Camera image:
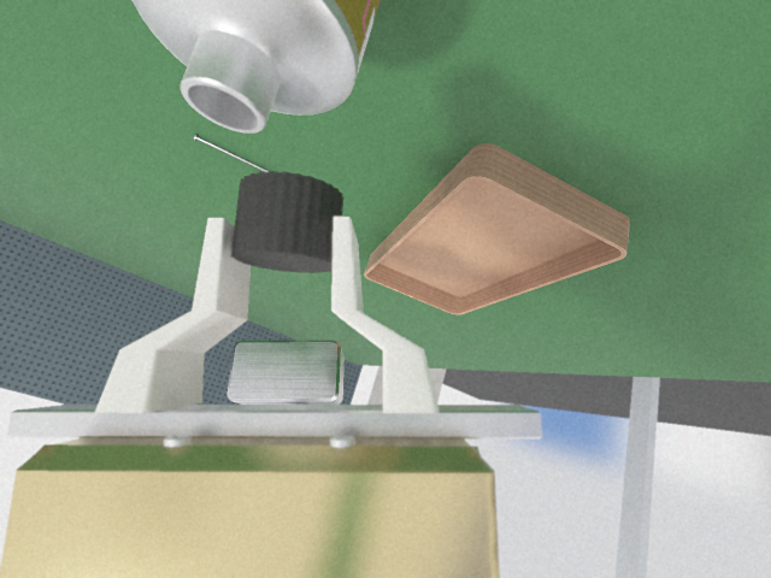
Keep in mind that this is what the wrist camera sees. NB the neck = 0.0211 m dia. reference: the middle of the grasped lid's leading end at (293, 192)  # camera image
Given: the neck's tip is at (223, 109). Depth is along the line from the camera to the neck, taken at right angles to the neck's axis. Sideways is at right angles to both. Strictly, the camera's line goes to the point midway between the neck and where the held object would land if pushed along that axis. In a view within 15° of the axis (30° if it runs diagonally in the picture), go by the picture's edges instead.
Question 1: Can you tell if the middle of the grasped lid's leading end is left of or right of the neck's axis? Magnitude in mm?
22.3 mm right
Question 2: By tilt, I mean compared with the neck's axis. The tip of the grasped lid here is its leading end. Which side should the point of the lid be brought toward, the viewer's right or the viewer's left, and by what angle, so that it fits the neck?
The viewer's right, 11°
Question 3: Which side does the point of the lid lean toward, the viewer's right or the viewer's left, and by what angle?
The viewer's left, 11°
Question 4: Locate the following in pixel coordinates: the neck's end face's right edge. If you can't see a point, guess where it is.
(263, 126)
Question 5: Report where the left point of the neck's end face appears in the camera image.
(181, 90)
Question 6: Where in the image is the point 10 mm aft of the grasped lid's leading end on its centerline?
(289, 229)
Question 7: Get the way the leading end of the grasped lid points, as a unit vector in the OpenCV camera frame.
[0.06, -0.99, 0.14]
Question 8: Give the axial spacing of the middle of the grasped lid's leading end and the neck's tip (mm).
14.1
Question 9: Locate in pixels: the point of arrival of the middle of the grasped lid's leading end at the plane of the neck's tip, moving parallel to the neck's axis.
(307, 145)
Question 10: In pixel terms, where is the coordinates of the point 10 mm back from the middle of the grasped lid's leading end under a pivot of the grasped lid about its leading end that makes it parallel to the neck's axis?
(282, 227)
